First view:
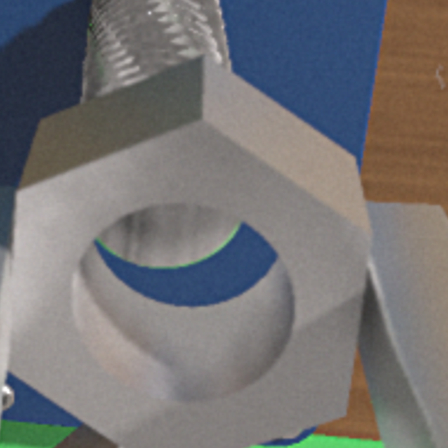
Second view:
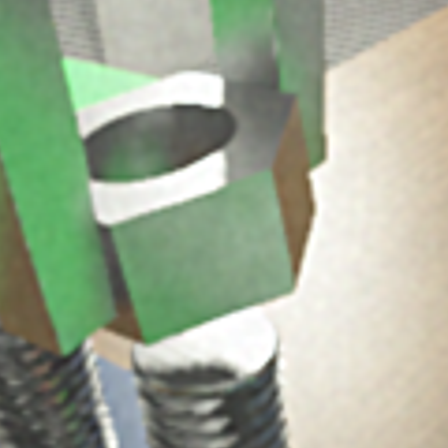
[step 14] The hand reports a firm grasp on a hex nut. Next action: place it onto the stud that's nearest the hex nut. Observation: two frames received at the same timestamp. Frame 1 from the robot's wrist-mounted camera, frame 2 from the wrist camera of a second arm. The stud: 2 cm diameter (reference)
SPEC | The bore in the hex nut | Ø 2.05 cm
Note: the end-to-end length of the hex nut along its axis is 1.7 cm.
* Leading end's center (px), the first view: [186, 219]
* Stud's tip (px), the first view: [162, 196]
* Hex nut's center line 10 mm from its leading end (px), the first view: [184, 266]
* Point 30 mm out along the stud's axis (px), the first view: [169, 364]
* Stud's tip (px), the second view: [204, 342]
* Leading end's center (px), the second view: [183, 258]
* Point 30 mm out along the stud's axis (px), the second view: [174, 132]
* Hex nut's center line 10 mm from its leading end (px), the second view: [166, 190]
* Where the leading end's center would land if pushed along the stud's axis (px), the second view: [193, 325]
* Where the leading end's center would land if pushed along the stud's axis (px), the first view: [183, 169]

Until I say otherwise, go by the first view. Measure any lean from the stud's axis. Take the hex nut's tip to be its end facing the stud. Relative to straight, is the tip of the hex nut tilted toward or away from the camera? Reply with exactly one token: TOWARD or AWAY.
AWAY

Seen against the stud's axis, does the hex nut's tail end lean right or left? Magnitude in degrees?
3 deg left

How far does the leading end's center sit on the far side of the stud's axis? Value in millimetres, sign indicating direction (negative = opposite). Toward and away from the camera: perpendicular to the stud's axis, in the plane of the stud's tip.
-3

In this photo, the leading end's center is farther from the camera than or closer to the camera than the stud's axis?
Closer
